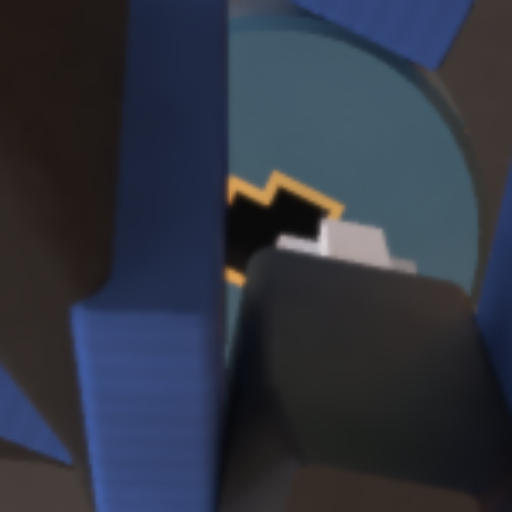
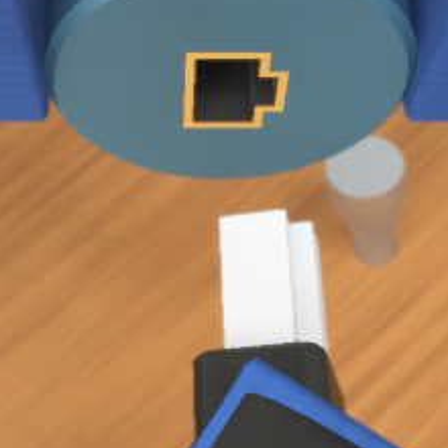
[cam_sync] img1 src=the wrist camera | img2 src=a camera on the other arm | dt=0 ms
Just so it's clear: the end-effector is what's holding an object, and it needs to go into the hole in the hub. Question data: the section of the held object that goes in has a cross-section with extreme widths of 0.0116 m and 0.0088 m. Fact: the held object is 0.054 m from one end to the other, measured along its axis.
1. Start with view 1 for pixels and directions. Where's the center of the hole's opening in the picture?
(277, 252)
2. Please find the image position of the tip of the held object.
(338, 284)
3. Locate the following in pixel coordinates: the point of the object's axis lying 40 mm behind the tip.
(363, 455)
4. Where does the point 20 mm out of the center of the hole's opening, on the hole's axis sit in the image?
(271, 311)
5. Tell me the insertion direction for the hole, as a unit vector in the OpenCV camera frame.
[0.04, -0.42, 0.91]
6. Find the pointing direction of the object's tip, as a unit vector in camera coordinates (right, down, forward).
[0.01, -0.43, 0.90]
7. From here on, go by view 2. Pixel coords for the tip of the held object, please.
(262, 236)
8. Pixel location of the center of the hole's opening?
(225, 91)
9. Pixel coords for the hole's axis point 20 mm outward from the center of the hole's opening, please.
(232, 252)
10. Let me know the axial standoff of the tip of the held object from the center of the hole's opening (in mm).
15.8 mm
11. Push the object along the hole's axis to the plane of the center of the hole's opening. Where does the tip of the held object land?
(254, 115)
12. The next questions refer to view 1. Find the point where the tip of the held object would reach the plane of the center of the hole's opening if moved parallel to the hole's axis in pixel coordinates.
(337, 240)
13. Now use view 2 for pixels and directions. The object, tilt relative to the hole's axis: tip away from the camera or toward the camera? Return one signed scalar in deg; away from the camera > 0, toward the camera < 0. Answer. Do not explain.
-2
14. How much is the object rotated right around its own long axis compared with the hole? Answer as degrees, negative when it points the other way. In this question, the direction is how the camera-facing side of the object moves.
-15
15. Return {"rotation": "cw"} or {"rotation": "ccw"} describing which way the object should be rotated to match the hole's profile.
{"rotation": "cw"}
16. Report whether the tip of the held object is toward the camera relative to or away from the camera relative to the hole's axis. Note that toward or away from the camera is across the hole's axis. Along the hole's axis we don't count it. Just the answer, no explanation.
Away
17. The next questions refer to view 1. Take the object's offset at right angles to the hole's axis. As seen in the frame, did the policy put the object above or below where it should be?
Above
